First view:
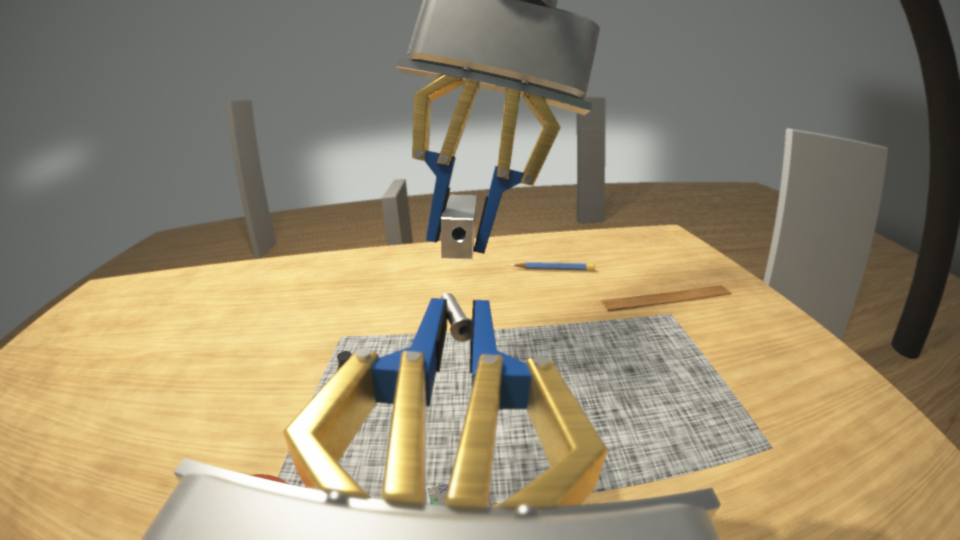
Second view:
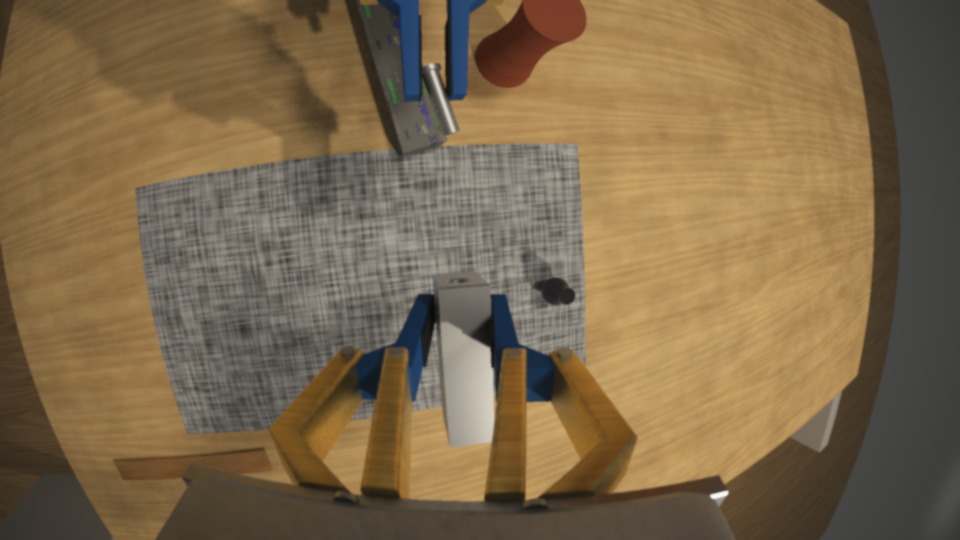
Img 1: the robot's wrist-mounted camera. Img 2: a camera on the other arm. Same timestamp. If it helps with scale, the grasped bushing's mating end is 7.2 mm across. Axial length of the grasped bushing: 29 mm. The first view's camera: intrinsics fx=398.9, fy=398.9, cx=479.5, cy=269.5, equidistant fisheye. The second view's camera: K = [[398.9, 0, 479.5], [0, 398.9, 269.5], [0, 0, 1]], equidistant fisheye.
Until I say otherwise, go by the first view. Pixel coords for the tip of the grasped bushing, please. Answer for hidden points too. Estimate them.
[447, 300]
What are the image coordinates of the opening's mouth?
[458, 234]
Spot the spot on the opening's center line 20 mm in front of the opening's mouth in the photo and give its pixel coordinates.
[456, 245]
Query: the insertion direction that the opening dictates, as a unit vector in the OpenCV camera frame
[0.01, -0.37, 0.93]
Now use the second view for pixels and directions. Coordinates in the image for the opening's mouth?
[458, 280]
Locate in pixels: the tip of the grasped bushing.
[451, 133]
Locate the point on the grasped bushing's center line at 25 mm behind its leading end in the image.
[431, 75]
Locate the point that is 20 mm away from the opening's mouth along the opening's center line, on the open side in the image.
[455, 226]
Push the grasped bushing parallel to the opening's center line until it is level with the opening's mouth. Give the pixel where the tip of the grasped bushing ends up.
[457, 273]
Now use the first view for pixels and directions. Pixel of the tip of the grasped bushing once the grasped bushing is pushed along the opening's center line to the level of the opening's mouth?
[455, 257]
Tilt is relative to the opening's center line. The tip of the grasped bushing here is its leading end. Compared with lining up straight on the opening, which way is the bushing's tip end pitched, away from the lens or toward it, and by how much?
Away from the lens, 5.1°
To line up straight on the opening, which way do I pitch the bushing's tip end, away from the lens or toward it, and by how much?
Toward the lens, 5.1°
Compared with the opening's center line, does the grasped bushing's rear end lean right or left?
right
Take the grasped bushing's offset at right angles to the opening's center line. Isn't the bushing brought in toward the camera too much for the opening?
No
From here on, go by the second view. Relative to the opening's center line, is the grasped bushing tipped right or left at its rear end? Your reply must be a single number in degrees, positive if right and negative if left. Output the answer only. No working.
-17.0
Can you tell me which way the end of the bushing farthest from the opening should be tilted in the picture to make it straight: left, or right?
Right
